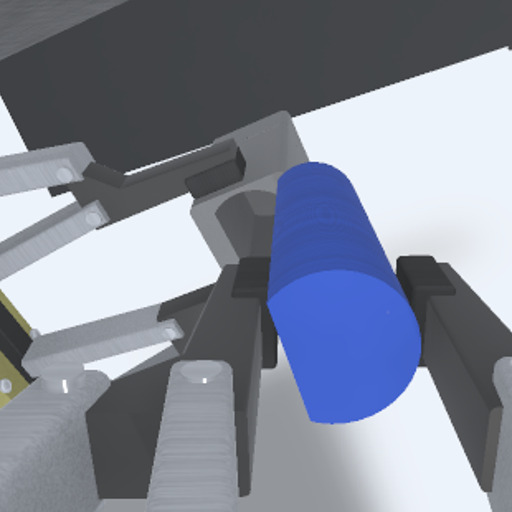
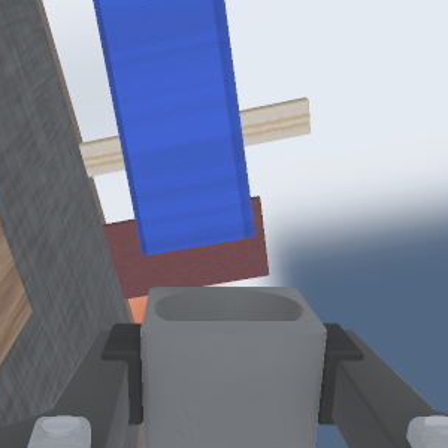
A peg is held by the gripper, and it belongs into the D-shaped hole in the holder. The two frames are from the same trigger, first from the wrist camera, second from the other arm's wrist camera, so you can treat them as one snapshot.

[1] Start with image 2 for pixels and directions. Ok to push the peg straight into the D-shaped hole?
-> No. Swing the peg's rear end 10° right and 5° closer to the camera, pivoting on its tip. Roll it 5° counterclockwise, as seen from its rear end. Move the peg 6 mm right and 20 mm closer to the camera. Then guide it straight in.
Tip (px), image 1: [313, 206]
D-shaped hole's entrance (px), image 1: [257, 234]
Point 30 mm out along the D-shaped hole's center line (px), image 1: [251, 285]
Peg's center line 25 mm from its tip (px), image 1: [317, 230]
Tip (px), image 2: [198, 243]
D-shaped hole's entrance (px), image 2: [227, 307]
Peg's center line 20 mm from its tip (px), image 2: [182, 146]
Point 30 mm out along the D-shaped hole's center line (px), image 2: [232, 137]
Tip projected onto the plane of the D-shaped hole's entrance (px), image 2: [197, 281]
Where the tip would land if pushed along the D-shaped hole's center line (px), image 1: [312, 194]
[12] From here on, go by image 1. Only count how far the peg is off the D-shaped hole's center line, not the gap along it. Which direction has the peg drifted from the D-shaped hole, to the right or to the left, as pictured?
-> It has drifted to the right.
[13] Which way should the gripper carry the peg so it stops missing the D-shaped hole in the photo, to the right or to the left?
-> It should carry it to the left.
